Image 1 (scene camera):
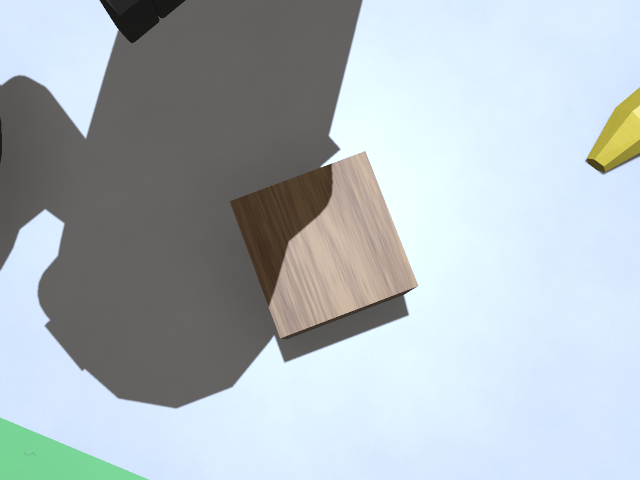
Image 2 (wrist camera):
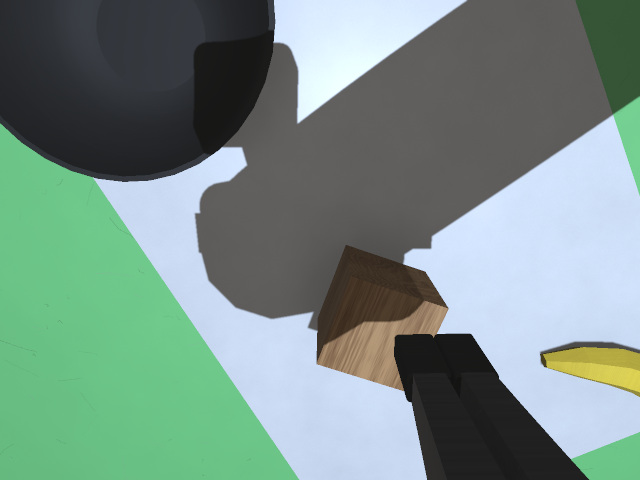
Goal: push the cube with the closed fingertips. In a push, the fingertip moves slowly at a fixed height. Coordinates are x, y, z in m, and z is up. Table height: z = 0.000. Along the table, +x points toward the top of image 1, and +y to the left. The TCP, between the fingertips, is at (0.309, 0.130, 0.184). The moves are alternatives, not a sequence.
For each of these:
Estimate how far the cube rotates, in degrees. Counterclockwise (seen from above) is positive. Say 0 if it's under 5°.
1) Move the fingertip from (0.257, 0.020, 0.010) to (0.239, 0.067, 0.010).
-32
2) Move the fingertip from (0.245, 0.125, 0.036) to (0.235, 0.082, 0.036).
37
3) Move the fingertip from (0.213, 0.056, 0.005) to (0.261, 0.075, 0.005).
24
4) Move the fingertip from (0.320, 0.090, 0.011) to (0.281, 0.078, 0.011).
-6
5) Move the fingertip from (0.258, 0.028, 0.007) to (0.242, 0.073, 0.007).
-35
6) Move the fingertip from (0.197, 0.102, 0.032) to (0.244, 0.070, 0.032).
20
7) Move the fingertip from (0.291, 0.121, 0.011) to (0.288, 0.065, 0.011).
-15
